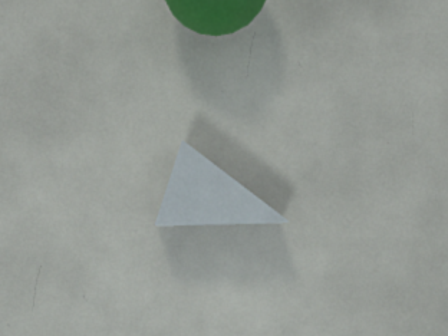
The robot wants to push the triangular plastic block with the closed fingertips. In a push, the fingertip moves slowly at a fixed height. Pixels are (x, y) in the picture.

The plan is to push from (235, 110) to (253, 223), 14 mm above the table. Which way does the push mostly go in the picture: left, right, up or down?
down

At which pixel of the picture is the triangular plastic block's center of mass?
(207, 197)

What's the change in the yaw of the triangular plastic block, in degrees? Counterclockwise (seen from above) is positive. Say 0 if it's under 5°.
-34
